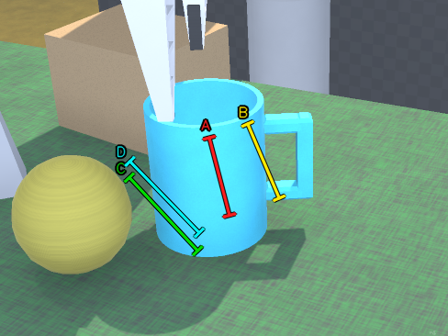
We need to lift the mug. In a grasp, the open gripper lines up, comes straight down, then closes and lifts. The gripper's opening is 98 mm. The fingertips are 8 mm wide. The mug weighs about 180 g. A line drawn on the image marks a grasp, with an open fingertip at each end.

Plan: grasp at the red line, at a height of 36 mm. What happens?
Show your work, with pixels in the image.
Open fingertips: (209, 137) and (229, 215)
Way in: clear.
The fingers overlap it by 47 mm from their tips.
Width at the pads: 67 mm
Once gripped, the pads press on it about 10° from head-on.
Weight: about 180 g
Center of mass: (218, 173), 1 mm horizontally from the middle of where it's gripped
The pads can hold that.
Answer: It's held firmly, and lifts cleanly.
